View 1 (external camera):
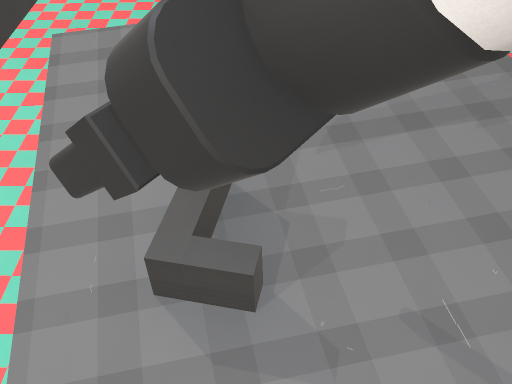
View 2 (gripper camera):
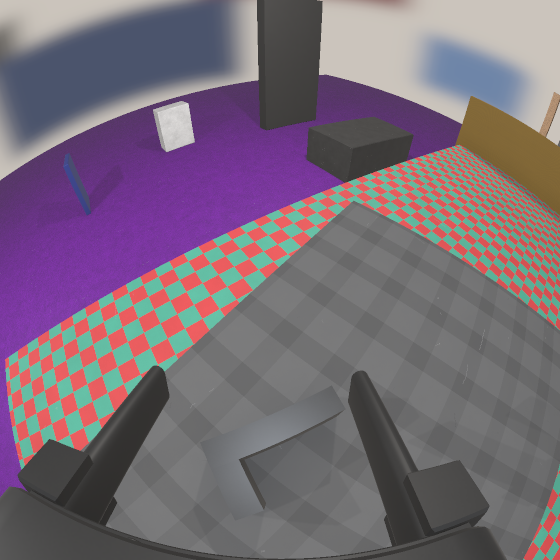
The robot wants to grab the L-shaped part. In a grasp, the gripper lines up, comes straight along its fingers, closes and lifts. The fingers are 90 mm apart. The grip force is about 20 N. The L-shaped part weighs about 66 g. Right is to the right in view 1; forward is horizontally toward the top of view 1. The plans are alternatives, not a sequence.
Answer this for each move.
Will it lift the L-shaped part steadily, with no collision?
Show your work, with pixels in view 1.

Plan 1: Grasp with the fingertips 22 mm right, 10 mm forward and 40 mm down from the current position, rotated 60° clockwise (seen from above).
Open fingertips: (126, 164) and (285, 176)
Their height above the table: 38 mm
Way in: clear.
The fingers overlap it by 1 mm from their tips.
They meet a corner or a slope.
That's too steep for friction to hold.
Answer: No

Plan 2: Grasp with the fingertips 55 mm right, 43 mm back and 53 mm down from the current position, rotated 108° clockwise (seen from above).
Open fingertips: (218, 205) and (322, 321)
Their height above the table: 26 mm
Way in: a finger hits the L-shaped part at (178, 212).
Answer: No

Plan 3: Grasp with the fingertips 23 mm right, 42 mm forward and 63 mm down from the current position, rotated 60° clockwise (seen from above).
Open fingertips: (143, 159) and (284, 169)
Their height above the table: 15 mm
Way in: clear.
The fingers overlap it by 36 mm from their tips.
Width at the pads: 20 mm
Once gripped, the pads press on it head-on.
Weight: about 66 g
Center of mass: (201, 230)
The pads can hold that.
Answer: Yes
